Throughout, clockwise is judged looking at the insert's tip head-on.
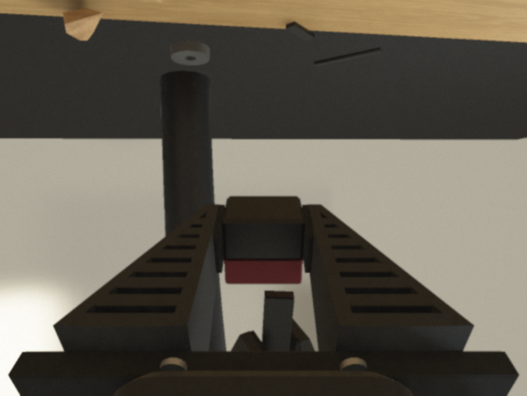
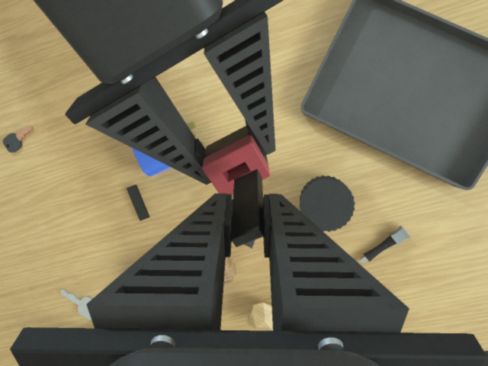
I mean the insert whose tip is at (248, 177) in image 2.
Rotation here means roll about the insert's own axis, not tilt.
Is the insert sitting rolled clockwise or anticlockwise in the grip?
clockwise

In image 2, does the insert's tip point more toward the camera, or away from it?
away

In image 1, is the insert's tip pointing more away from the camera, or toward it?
toward

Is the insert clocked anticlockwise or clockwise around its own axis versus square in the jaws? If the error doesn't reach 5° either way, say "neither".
clockwise
